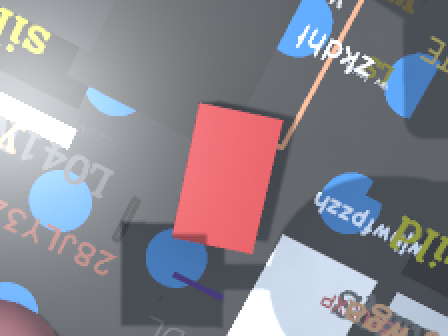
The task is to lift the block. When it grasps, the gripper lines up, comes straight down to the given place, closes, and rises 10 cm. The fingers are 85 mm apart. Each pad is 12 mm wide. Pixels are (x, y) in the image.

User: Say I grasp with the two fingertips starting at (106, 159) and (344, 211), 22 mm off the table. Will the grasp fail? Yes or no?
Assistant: Yes
